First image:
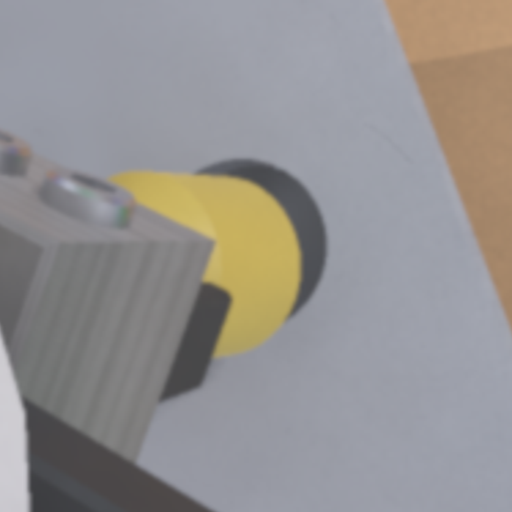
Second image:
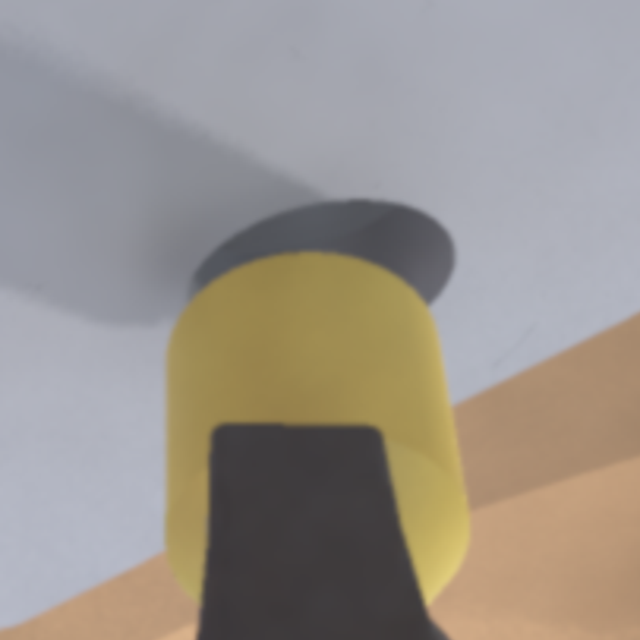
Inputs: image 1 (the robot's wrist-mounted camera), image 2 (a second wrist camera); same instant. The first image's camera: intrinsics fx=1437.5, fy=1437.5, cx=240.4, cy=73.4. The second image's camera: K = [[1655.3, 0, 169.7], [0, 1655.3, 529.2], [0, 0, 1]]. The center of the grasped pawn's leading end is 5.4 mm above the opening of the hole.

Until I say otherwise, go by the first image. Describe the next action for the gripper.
Swing the grasped pawn's tail end 19° right, pivoting on its leading end. Move the grasped pawn 0.8 mm right and 2.1 mm up in the image. Then slide it straight in.
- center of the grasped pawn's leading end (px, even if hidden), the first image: (223,265)
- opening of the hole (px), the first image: (240,245)
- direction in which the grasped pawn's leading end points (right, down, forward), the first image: [0.48, 0.10, 0.87]
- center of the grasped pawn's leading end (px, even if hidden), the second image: (301,357)
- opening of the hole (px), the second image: (320,285)
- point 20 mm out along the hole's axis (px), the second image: (381,553)
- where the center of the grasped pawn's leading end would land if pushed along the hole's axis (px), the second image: (287,288)
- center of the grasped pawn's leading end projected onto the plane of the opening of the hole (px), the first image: (232,265)
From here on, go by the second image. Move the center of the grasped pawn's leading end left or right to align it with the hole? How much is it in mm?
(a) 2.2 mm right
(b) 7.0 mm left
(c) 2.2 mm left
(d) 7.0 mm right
a
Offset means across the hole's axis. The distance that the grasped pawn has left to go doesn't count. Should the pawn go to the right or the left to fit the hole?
It should go to the right.
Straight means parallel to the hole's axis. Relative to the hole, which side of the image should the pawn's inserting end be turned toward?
Left
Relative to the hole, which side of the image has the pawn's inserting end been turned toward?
Right
